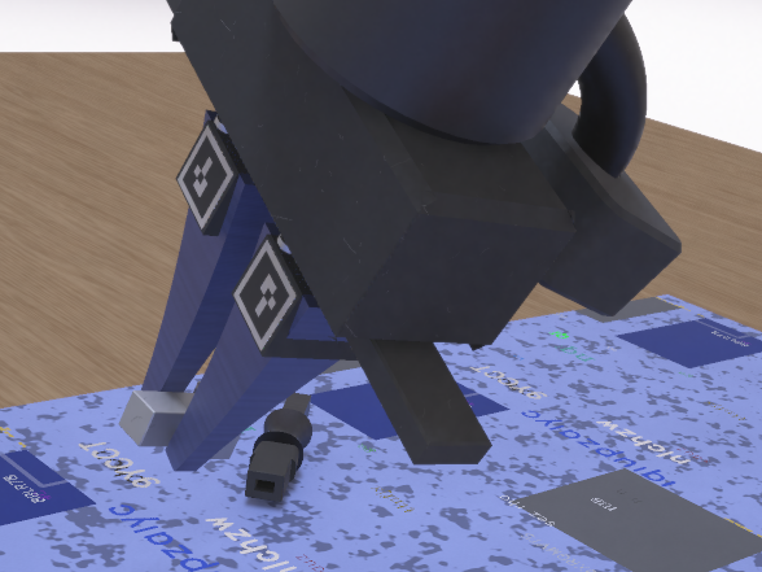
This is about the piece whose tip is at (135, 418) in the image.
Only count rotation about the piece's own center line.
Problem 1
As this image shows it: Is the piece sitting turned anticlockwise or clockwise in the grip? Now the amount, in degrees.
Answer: anticlockwise, 17 degrees
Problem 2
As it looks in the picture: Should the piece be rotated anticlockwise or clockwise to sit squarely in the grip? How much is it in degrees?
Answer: clockwise, 17 degrees
